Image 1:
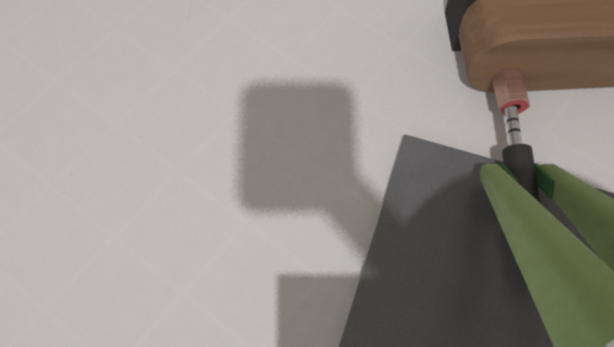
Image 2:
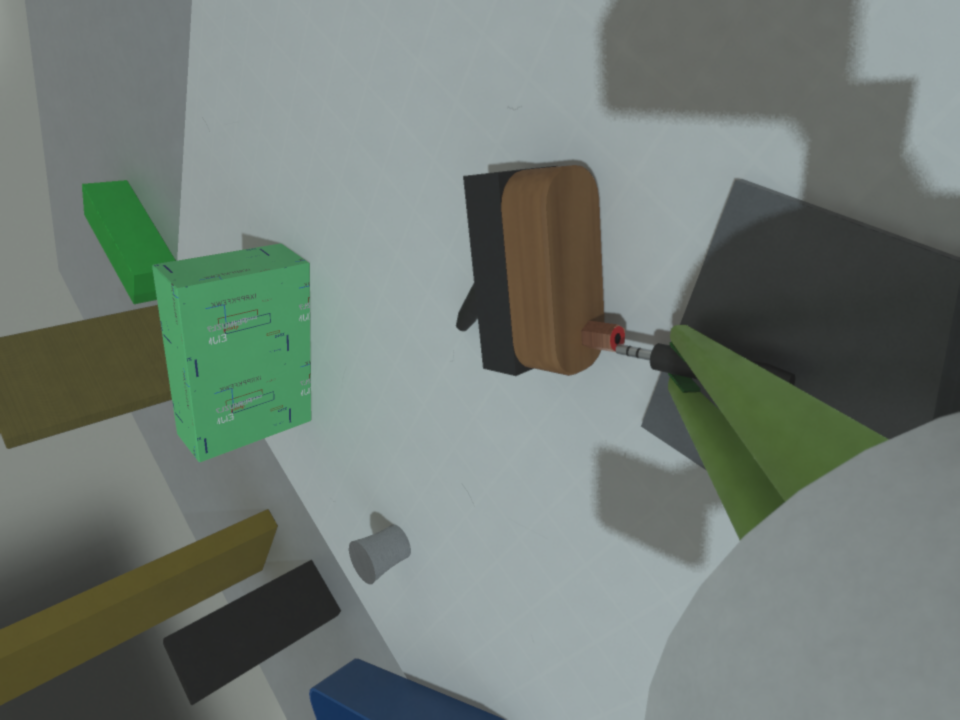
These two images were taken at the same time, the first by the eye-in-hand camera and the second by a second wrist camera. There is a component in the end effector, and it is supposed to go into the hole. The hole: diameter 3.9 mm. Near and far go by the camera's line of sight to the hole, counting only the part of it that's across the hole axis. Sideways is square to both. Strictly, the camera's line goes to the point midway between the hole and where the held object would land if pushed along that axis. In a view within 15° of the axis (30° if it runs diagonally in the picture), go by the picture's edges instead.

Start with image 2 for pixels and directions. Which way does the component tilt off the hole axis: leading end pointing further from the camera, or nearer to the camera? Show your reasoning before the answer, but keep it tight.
Leading end at x=617, y=348
50 mm back along its center line: x=777, y=381
If it were straight, that would be at x=774, y=373
The difference has a component of 4.4 px further from the camera
At about 1.43 px/mm, that's 4.4 / 1.43 = 3.1 mm
Its back end leans asin(3.1 / 50) = 4° that way, so its leading end points nearer to the camera
Answer: nearer

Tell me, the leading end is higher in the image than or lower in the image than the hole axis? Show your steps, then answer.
Leading end at x=617, y=348, hole at x=617, y=338
Gap along the axis ≈ 1.9 mm
Pushed straight in, it lands at x=612, y=347
Its miss has a component of 9.9 px toward the bottom of the picture
Scale that way ≈ 3.06 px/mm
Offset = 9.9 / 3.06 = 3.2 mm
Answer: lower

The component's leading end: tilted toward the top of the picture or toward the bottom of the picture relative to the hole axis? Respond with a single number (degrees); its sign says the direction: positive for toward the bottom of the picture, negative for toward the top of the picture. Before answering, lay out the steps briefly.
Leading end at x=617, y=348
50 mm back along its center line: x=777, y=381
If it were straight, that would be at x=774, y=373
The difference has a component of 6.7 px toward the bottom of the picture
At about 3.72 px/mm, that's 6.7 / 3.72 = 1.8 mm
Its back end leans asin(1.8 / 50) = 2° that way, so its leading end points toward the top of the picture
Answer: -2

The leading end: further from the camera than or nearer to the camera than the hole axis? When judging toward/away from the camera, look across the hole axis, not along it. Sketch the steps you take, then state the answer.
Image 2: leading end at x=617, y=348, hole at x=617, y=338
Image 1: leading end at x=510, y=107, hole at x=514, y=107
Let g be the gap along the axis, d the offset away from image 2's camera, and s the offset downward in image 2
s ≈ 3.2 mm
In image 2 it looks 0.4 mm out along the axis: 0.83 g + 0.55 d - 0.01 s = 0.4
In image 1 it looks -1.1 mm across the axis (right is positive): -0.67 d - 0.75 s = -1.1
Solving: g = 1.8 mm, d = -1.9 mm
Answer: nearer

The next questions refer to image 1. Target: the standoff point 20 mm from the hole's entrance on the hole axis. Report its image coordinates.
x=528, y=166

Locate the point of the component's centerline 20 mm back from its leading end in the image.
x=519, y=169

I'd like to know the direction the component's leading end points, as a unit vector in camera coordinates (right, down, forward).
[0.00, -0.91, 0.41]

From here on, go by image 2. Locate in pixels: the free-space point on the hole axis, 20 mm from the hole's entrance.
x=672, y=346

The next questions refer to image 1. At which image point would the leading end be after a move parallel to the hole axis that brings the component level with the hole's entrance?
x=509, y=102
